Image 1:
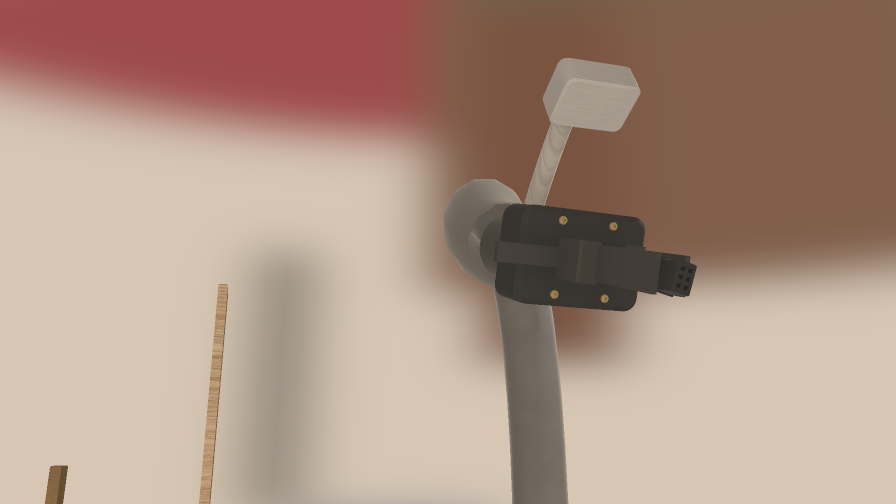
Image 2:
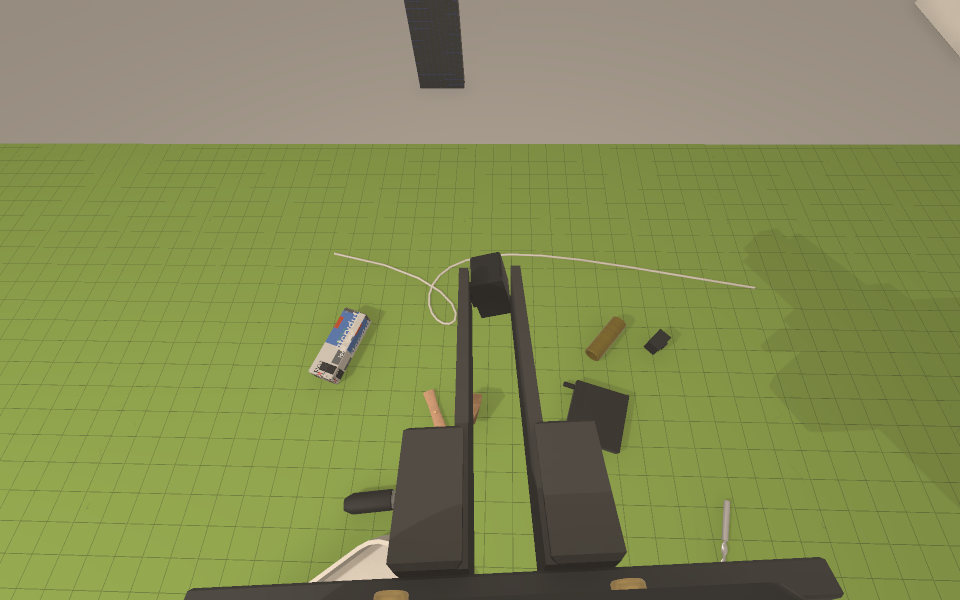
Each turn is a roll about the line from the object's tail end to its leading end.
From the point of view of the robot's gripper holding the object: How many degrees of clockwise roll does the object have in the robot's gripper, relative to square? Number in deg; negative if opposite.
-12
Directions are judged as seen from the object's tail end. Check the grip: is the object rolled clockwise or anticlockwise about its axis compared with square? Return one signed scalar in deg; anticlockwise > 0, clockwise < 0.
12
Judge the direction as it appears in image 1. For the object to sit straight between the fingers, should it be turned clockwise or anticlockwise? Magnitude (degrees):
anticlockwise, 12°
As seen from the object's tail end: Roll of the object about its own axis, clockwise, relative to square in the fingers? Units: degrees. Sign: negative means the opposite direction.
-12
